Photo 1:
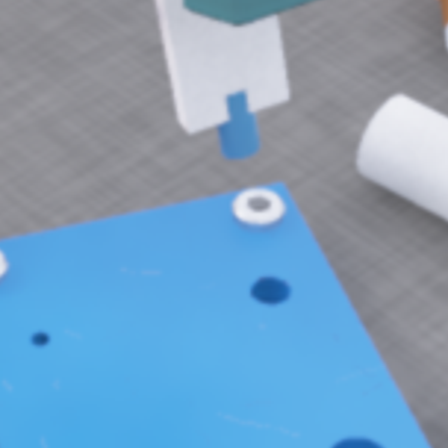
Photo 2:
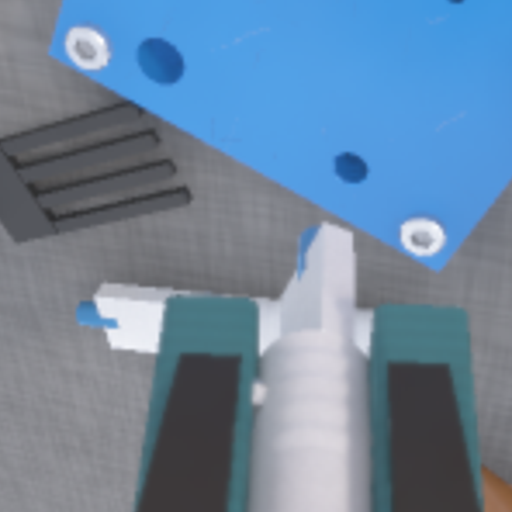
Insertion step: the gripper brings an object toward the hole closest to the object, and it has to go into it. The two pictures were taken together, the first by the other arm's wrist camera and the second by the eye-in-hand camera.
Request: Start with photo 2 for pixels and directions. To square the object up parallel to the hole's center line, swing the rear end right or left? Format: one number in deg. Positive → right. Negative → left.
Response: -14

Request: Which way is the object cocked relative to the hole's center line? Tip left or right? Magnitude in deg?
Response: left, 14 degrees

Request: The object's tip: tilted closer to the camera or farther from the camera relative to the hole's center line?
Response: farther

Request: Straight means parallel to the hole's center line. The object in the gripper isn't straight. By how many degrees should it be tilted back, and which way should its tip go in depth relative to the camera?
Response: 8°, tip toward the camera

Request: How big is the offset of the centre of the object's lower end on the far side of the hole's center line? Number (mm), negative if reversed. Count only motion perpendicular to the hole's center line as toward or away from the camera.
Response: -5.8

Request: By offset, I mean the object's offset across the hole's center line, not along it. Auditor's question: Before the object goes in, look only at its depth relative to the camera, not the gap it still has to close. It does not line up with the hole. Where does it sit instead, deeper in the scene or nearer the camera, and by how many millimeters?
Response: Nearer the camera, 5.8 mm

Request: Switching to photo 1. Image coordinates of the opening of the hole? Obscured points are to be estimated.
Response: (270, 290)

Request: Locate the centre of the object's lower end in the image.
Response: (241, 149)

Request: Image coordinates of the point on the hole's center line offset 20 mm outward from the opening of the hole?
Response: (284, 162)

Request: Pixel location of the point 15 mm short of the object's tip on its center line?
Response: (220, 28)

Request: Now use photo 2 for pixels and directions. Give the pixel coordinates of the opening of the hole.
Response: (350, 168)

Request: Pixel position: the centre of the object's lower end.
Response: (317, 240)

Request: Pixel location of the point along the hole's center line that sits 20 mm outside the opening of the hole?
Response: (309, 254)

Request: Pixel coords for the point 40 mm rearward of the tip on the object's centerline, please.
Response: (310, 488)

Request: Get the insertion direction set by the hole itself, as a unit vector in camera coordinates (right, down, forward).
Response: [0.29, -0.68, 0.68]

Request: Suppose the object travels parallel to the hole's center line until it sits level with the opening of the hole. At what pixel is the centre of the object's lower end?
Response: (365, 138)

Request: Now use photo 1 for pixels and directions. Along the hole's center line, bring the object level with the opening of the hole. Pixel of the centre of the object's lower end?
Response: (228, 301)
